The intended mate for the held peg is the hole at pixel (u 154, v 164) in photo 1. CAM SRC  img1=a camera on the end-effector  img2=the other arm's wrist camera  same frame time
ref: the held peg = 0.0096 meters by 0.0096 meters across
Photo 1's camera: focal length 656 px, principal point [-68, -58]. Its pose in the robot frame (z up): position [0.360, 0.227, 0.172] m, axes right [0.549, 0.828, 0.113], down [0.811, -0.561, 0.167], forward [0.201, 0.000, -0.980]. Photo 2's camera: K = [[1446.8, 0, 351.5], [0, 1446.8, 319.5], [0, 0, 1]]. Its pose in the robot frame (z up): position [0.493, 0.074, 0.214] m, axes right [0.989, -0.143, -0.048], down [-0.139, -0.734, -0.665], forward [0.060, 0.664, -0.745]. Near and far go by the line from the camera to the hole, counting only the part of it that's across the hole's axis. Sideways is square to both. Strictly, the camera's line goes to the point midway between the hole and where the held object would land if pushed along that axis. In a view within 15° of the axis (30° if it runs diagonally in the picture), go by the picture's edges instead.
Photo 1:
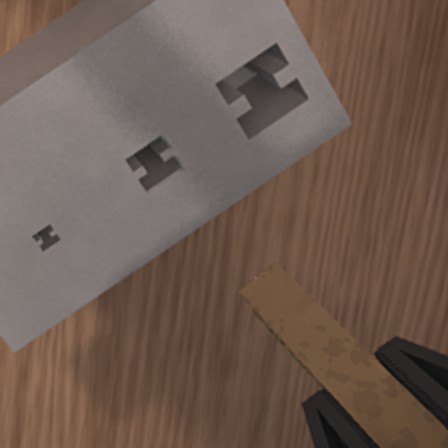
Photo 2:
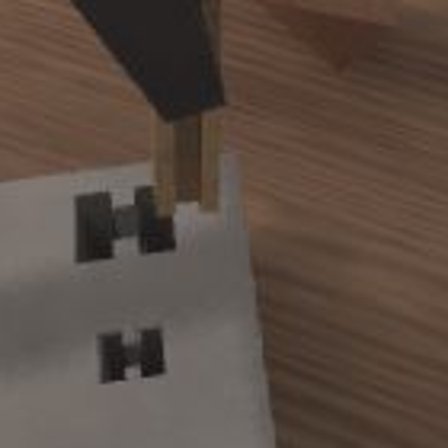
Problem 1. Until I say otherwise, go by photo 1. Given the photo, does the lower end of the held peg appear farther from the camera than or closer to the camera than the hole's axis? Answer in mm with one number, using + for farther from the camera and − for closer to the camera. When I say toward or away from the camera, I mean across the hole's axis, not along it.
14.1

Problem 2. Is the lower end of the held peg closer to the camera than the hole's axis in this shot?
No

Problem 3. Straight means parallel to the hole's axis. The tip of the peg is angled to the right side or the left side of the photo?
It is angled to the left side.

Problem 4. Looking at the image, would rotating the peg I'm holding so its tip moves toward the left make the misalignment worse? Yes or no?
Yes

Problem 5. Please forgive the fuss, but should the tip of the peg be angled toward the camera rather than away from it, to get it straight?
No

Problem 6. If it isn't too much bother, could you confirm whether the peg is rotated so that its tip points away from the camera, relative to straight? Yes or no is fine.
No
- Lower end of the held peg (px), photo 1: [265, 289]
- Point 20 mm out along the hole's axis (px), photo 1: [194, 209]
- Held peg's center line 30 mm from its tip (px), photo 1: [393, 424]
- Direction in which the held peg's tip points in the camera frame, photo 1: [-0.23, -0.24, 0.94]
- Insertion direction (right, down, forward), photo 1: [-0.11, -0.17, 0.98]
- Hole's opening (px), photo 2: [131, 353]
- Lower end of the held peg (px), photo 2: [185, 196]
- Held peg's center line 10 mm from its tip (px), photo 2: [184, 145]
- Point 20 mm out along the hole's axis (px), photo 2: [111, 273]
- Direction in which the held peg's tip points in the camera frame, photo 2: [-0.07, 0.71, 0.70]
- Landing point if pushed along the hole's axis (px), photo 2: [210, 334]
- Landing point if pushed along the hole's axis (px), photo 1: [186, 201]
